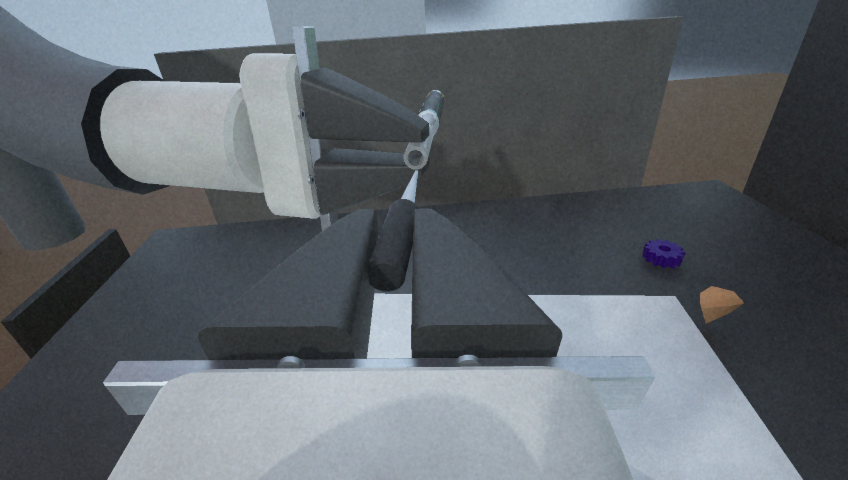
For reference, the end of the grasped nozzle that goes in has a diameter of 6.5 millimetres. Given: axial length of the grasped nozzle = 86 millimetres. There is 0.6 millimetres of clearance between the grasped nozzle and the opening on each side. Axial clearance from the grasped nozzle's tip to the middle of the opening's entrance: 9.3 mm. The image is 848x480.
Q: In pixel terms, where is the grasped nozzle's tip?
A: (416, 171)
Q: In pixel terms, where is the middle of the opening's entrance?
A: (415, 158)
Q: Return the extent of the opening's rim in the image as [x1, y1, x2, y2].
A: [407, 150, 423, 165]
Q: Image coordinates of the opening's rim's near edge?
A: (417, 150)
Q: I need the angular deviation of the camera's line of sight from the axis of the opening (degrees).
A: 18°
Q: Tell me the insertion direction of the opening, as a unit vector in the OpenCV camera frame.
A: [0.08, -0.48, 0.87]
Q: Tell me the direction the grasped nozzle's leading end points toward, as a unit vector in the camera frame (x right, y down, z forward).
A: [0.08, -0.48, 0.87]
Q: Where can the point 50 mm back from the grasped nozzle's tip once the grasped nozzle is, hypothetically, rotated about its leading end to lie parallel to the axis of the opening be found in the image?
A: (402, 219)
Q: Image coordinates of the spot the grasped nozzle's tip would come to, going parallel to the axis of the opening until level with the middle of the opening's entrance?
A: (418, 165)
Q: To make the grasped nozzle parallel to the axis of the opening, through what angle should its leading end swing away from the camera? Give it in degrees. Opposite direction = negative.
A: 0
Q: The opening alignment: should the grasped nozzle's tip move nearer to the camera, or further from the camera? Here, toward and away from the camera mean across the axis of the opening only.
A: Nearer
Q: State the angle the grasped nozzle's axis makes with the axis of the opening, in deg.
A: 0°
